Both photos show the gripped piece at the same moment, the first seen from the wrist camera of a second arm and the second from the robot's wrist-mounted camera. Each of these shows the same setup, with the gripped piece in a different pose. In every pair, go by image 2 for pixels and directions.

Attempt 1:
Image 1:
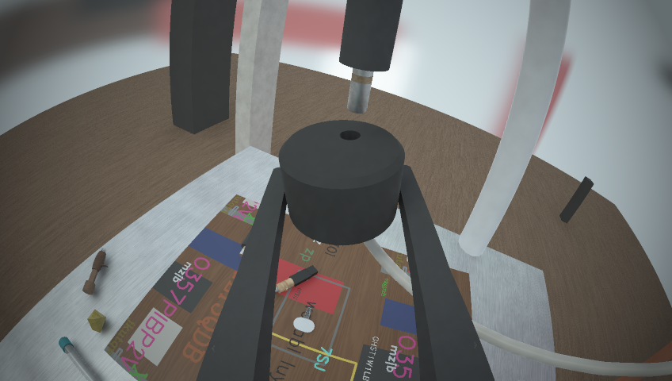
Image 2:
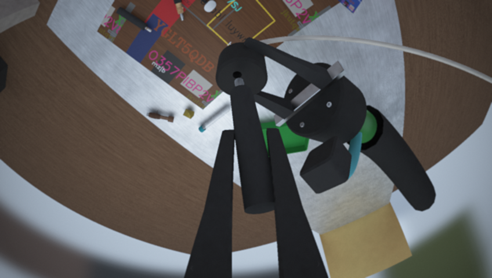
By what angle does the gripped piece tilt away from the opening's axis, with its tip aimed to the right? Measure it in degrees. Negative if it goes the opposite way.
-6.2
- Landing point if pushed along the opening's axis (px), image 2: (239, 73)
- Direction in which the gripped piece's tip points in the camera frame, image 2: [-0.14, -0.76, 0.63]

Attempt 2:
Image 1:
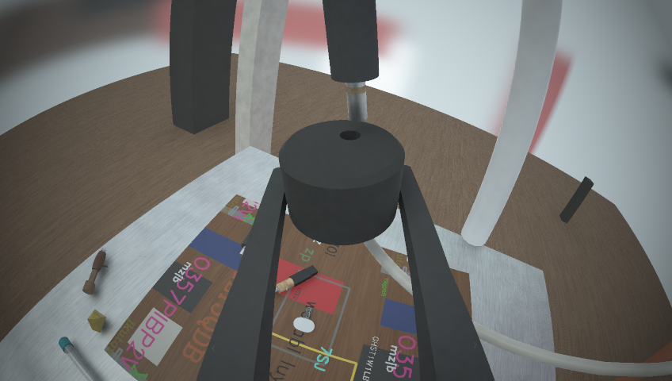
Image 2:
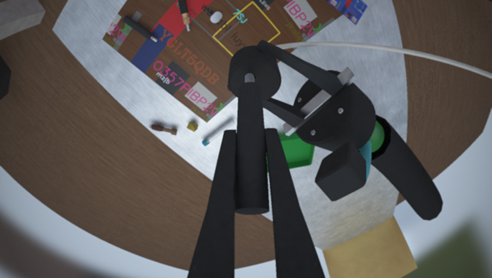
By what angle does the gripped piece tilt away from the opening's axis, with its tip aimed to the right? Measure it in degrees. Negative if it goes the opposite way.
1.0
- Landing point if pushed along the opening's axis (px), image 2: (249, 72)
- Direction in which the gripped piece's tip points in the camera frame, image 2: [-0.01, -0.82, 0.58]

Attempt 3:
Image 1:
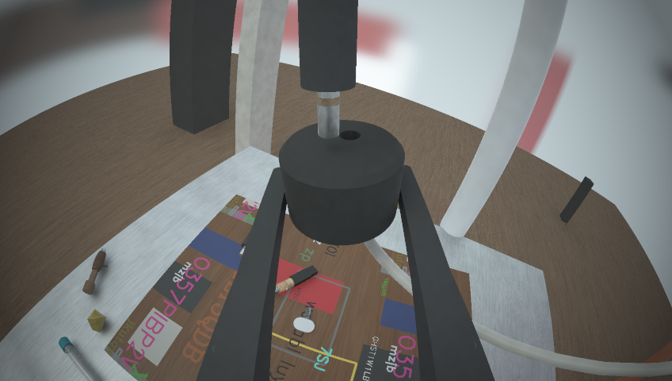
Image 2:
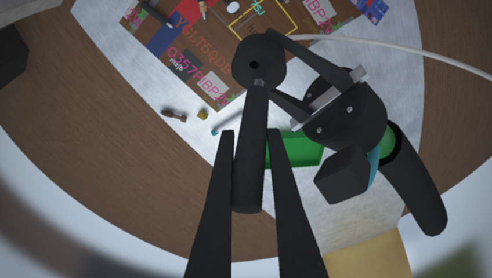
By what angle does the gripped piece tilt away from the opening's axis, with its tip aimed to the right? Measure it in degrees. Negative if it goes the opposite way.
0.9
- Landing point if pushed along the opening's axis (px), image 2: (259, 77)
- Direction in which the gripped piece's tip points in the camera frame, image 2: [0.11, -0.76, 0.65]

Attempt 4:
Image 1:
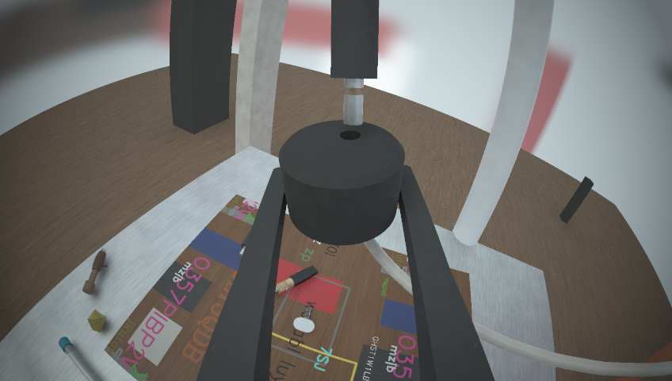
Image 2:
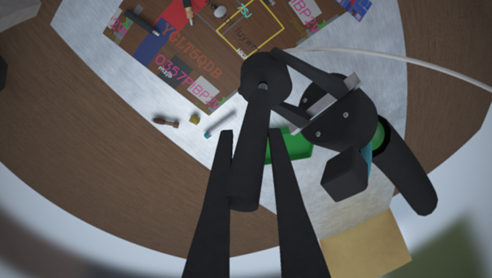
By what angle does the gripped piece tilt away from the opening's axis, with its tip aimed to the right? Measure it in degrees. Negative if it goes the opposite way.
8.8
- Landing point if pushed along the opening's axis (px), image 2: (262, 83)
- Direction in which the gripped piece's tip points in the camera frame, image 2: [0.16, -0.70, 0.70]

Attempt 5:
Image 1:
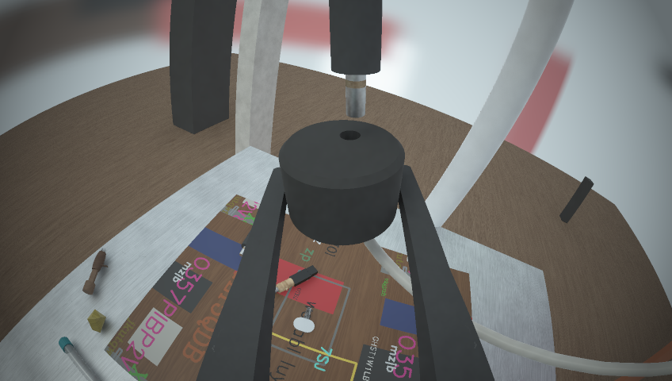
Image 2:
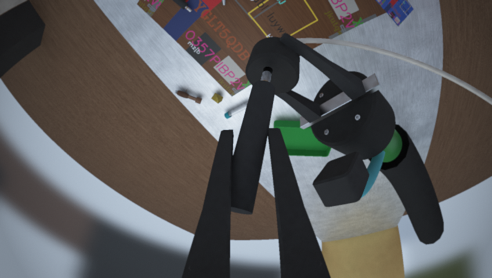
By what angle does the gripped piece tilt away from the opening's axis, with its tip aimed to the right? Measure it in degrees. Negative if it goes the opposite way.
0.0
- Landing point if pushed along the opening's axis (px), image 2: (268, 68)
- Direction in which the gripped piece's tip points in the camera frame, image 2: [0.20, -0.83, 0.51]

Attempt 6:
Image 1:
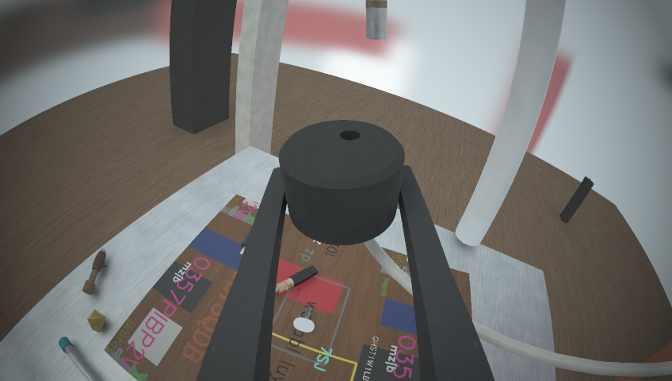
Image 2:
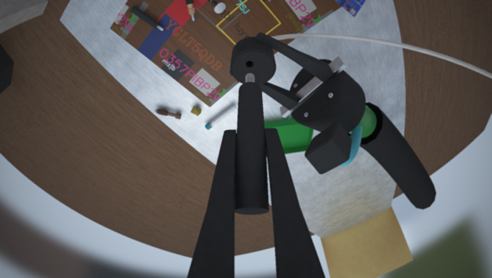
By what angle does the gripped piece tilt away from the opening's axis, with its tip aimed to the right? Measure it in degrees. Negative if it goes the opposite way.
0.0
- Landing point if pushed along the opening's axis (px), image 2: (249, 54)
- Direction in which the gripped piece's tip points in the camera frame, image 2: [0.00, -0.82, 0.58]
